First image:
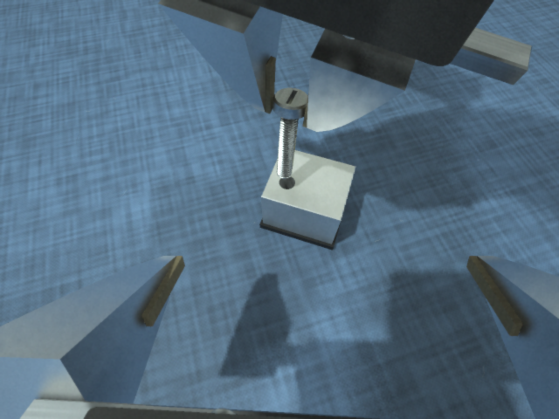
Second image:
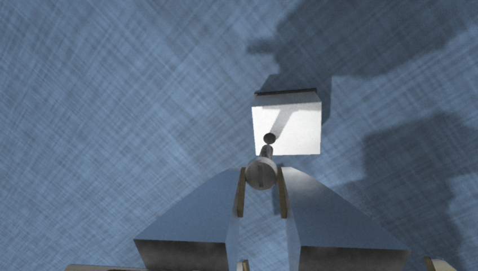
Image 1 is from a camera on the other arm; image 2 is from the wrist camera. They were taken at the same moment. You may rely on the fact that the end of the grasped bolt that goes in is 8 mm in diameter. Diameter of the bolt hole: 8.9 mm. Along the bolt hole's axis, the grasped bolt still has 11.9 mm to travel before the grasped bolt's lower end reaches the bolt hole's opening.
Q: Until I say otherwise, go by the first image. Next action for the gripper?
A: Swing the grasped bolt's rear end 2° to the left and 10° toward the viewer, pivoting on its tip. Move the grasped bolt 0.18 cm to the right and 0.23 cm away from the viewer. Then slide it straight in.
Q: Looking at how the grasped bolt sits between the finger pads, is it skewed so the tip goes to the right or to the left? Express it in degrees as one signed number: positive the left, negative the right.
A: -6
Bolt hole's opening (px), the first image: (287, 182)
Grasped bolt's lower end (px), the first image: (284, 173)
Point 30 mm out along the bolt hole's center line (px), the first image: (289, 147)
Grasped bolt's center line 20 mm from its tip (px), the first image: (287, 142)
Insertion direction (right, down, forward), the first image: [-0.01, 0.48, 0.88]
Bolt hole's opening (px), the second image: (269, 138)
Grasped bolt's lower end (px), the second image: (267, 150)
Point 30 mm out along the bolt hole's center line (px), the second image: (267, 159)
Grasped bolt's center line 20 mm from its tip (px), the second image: (264, 159)
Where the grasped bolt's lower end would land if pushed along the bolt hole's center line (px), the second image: (268, 142)
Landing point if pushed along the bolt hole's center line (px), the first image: (283, 185)
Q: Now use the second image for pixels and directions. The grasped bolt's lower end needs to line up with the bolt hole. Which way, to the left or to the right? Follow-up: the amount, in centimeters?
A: 0.06 cm right
